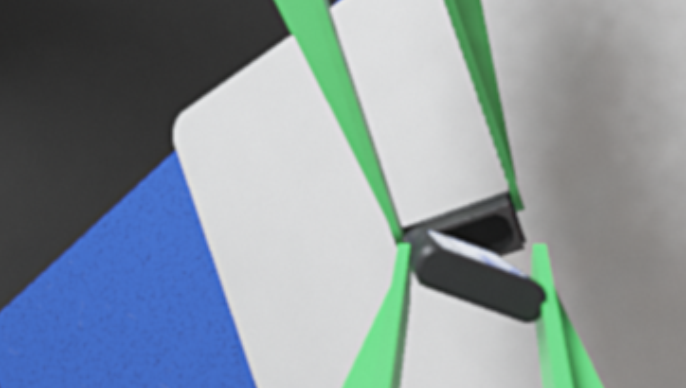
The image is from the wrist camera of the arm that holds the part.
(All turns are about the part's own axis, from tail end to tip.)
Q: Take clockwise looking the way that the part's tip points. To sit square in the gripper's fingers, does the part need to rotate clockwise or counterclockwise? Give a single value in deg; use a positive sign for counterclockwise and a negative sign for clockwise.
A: 20.0

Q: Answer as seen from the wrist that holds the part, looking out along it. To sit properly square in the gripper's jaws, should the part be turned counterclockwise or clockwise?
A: Counterclockwise

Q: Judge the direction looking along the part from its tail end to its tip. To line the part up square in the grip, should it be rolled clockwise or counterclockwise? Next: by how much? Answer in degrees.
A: 20.0° counterclockwise
